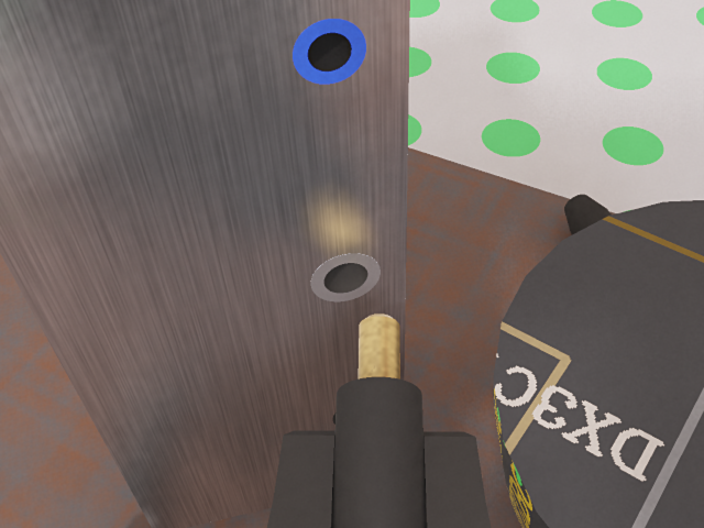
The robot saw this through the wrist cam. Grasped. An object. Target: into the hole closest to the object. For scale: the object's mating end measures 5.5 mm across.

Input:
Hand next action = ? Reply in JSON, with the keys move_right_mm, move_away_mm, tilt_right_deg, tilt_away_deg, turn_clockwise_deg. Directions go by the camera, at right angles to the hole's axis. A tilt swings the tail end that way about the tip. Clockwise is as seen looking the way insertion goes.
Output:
{"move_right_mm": -2.6, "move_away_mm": -3.2, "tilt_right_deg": 16, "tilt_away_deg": -5, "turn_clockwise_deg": 0}
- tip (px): (379, 320)
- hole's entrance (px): (345, 278)
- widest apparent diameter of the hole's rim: 45 px
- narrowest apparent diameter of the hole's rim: 29 px
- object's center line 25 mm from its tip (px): (379, 504)
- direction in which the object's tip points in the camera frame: [0.02, -0.83, 0.56]
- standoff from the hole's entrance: 6.3 mm
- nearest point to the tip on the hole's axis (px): (356, 313)
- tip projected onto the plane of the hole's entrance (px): (368, 286)
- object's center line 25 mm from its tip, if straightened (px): (433, 488)
